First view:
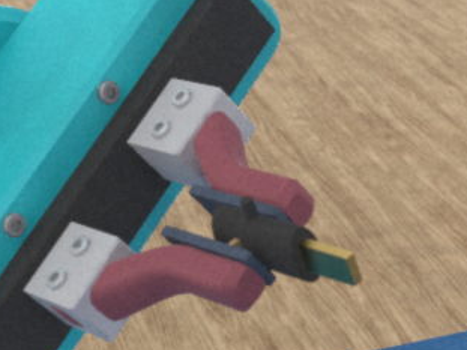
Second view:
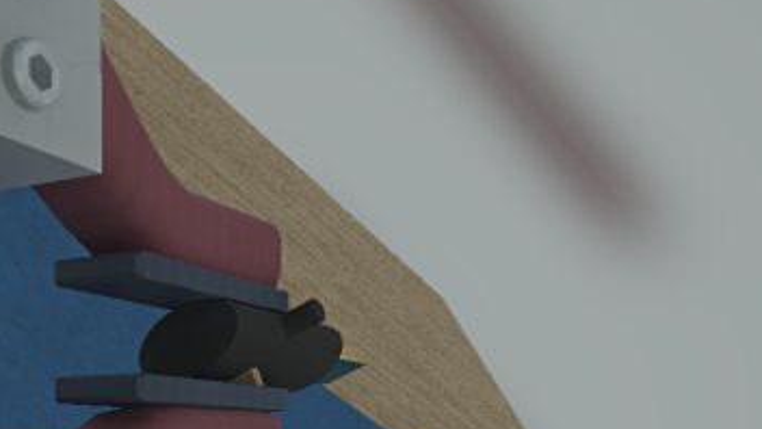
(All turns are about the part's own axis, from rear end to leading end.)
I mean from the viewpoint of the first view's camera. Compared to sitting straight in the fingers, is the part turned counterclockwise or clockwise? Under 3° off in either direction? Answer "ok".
clockwise
